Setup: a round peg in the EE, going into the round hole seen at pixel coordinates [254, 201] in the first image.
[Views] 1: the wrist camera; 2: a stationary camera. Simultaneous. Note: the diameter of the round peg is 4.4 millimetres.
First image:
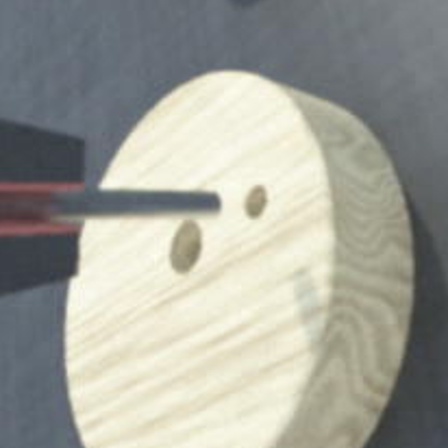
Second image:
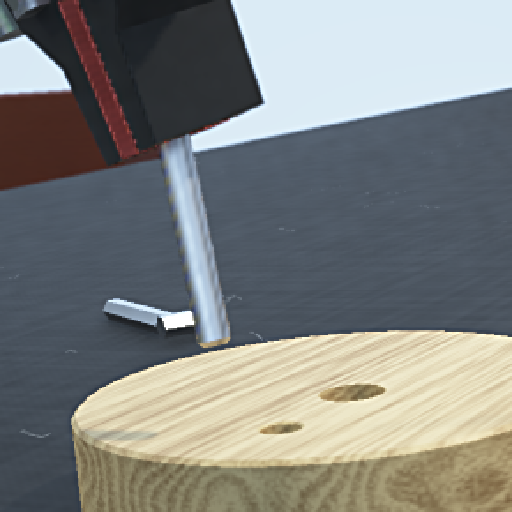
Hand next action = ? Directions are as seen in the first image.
Tilt the round peg's rear end 11.7 deg up in the image and 2.1 deg farther from the camera, pivoting on its tip. Move the round peg 2.0 mm up in the image and 7.1 mm farther from the camera. Then guide it straight in.
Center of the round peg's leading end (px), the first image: (216, 205)
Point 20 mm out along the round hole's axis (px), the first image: (150, 172)
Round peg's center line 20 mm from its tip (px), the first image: (97, 204)
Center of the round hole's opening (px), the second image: (280, 427)
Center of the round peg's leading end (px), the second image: (215, 345)
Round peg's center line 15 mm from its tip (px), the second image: (192, 231)
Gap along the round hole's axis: 11.9 mm
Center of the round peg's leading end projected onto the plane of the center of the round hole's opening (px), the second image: (224, 434)
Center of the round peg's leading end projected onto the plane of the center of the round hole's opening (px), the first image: (278, 221)
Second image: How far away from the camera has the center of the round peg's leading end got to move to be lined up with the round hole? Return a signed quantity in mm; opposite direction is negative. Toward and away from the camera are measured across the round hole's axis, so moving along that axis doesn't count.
0.6
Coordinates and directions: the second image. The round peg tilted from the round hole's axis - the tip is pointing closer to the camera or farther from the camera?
Closer
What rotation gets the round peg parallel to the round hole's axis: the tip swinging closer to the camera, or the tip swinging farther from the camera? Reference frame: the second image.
Farther
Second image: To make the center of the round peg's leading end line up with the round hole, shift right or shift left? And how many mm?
7.4 mm right
